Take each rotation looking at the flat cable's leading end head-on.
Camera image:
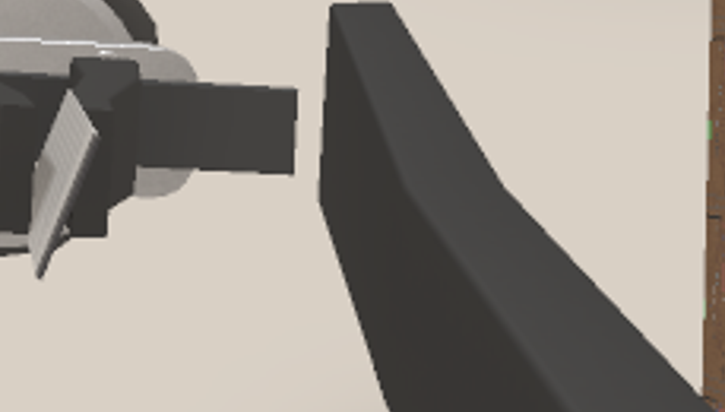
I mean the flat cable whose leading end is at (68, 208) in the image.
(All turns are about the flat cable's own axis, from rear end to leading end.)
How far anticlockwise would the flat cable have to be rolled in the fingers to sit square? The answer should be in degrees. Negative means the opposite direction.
+19

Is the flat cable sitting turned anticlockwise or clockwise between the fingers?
clockwise
